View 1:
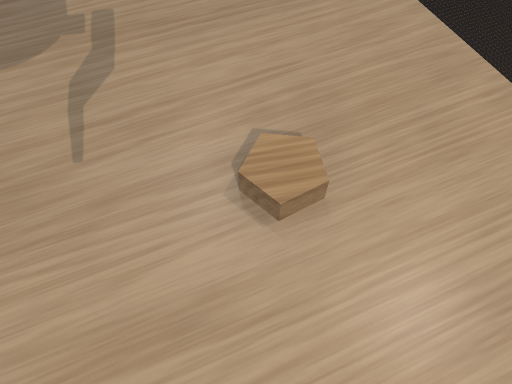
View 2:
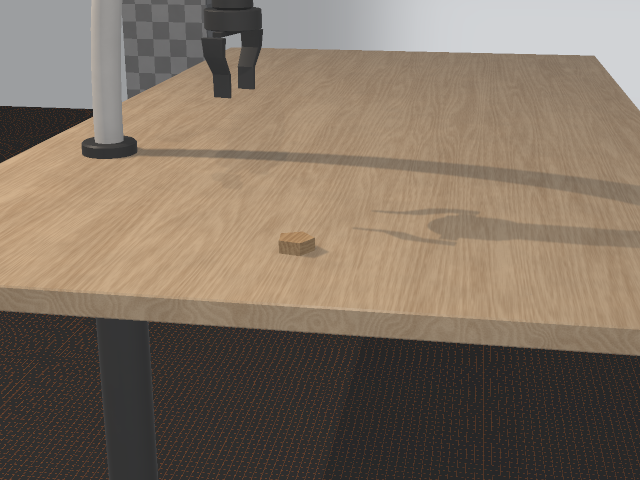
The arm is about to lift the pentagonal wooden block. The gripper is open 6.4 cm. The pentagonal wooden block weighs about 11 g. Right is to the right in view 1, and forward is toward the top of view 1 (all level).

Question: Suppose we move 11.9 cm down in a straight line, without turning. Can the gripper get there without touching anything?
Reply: Yes
